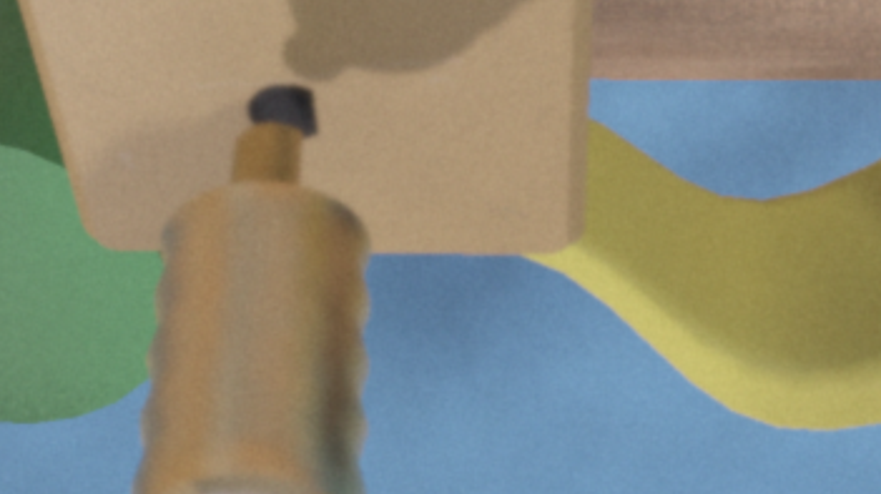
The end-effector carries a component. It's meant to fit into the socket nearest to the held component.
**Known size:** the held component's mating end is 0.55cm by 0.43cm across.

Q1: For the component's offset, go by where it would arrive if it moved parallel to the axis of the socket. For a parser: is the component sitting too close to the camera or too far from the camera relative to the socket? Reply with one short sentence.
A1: It is too close to the camera.
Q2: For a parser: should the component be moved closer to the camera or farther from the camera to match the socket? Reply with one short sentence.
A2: It should be moved farther from the camera.
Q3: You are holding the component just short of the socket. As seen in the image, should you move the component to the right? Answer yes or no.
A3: Yes
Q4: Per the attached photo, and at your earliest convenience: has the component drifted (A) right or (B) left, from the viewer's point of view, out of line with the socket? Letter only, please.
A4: B
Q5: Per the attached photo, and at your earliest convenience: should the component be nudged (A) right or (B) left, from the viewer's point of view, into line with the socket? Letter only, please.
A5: A
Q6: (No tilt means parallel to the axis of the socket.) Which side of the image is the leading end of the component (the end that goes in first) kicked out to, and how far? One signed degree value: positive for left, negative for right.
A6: 2°
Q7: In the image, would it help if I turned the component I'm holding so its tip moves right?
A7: Yes
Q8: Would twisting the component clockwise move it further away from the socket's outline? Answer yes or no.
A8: Yes
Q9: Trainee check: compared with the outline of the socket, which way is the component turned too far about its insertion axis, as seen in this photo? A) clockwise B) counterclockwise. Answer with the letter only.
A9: A
